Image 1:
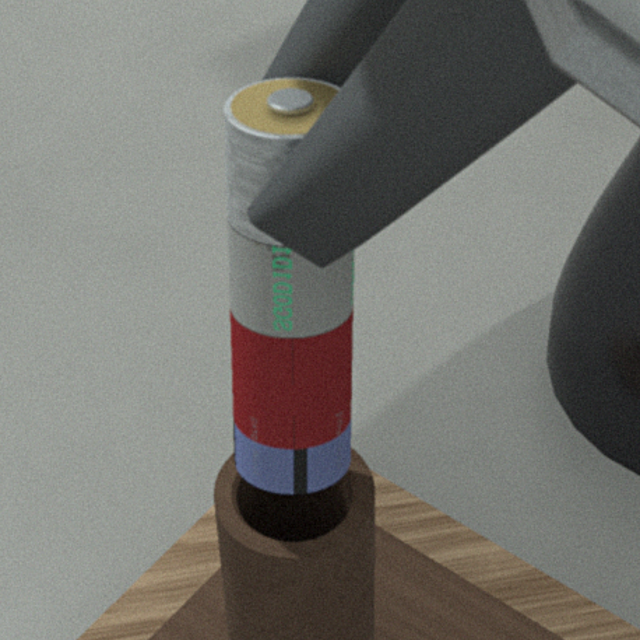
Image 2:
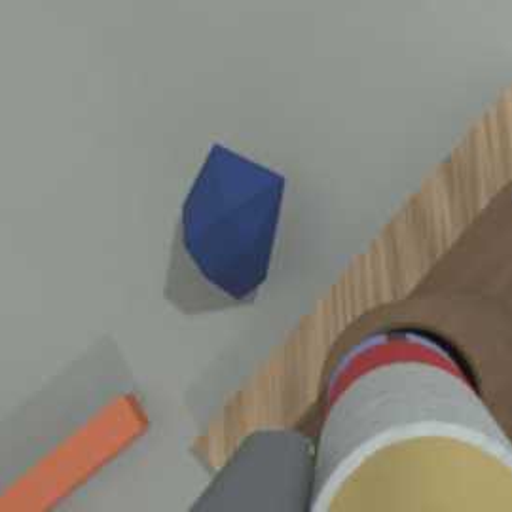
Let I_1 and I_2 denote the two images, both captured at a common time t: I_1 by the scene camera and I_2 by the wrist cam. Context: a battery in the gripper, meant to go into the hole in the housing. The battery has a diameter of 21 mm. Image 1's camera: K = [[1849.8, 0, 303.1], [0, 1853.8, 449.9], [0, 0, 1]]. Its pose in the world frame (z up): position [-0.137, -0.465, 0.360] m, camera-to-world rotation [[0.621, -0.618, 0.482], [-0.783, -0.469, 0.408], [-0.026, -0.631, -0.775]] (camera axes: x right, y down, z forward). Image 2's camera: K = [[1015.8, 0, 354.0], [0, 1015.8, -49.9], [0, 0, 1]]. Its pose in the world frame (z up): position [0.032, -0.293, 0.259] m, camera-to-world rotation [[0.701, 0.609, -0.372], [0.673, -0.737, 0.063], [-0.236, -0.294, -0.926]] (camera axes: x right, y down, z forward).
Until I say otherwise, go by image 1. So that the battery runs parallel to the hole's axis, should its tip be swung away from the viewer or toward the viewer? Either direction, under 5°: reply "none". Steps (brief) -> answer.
If it were straight, the battery would be seen about 39° from end-on
It's seen about 53° from end-on
Its back end leans 53 - 39 = 14° away from the viewer, so its tip points toward the viewer
Answer: Away
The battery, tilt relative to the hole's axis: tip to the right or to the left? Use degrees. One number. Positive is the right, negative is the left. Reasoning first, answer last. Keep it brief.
Tip at x=292, y=459
50 mm back along its center line: x=291, y=216
If it were straight, that would be at x=282, y=262
The difference has a component of 10.5 px to the right
At about 6.18 px/mm, that's 10.5 / 6.18 = 1.7 mm
Its back end leans asin(1.7 / 50) = 2° that way, so its tip points to the left
Answer: -2
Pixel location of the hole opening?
x=294, y=492
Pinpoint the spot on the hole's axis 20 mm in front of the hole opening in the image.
x=290, y=422
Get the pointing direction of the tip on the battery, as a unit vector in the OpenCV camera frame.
[0.00, 0.80, 0.60]
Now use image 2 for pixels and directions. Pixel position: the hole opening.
x=410, y=401
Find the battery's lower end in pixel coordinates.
x=397, y=408
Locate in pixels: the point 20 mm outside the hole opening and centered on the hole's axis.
x=382, y=418
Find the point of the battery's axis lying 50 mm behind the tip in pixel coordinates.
x=418, y=498
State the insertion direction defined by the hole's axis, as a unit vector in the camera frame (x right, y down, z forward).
[0.24, 0.29, 0.93]
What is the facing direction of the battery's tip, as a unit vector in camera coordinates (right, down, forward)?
[0.00, 0.26, 0.97]
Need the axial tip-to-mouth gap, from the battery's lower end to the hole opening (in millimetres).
9.6 mm
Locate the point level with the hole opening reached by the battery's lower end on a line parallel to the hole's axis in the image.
x=409, y=401
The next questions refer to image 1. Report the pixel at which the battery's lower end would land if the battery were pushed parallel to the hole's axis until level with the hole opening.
x=294, y=492
